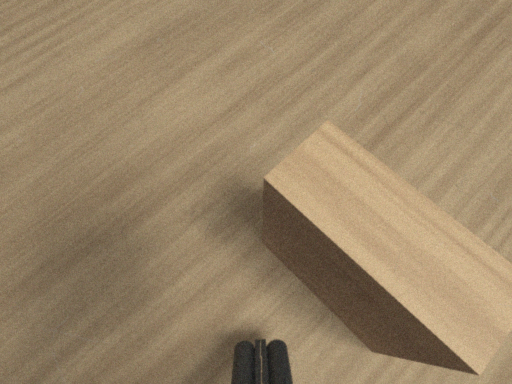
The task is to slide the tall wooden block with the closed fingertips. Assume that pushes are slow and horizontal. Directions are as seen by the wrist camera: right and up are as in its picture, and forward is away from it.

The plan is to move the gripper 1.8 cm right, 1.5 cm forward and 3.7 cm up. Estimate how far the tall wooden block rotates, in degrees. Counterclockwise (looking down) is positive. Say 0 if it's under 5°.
-28

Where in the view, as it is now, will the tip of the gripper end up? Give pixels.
[305, 239]

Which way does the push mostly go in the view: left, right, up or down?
up

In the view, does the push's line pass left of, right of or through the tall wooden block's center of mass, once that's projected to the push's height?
Left of it
